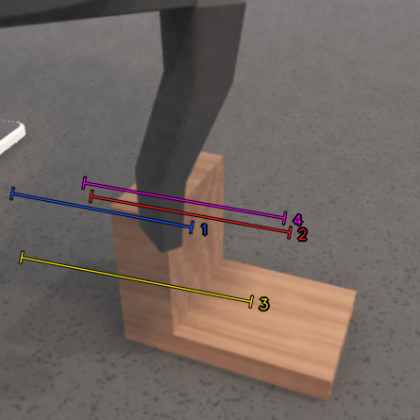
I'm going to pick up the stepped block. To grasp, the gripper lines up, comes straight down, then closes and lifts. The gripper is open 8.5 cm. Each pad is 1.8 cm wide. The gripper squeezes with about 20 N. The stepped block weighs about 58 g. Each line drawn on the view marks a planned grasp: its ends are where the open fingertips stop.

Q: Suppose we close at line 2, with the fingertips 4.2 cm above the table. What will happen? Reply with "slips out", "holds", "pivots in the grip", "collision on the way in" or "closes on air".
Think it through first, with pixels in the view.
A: Open fingertips: [91, 196] and [289, 232]
Way in: clear.
The fingers overlap it by 2.0 cm from their tips.
Width at the pads: 2.1 cm
Once gripped, the pads press on it head-on.
Weight: about 58 g
Center of mass: [204, 269], 1.5 cm horizontally from the middle of where it's gripped
The pads can hold that.
Answer: holds
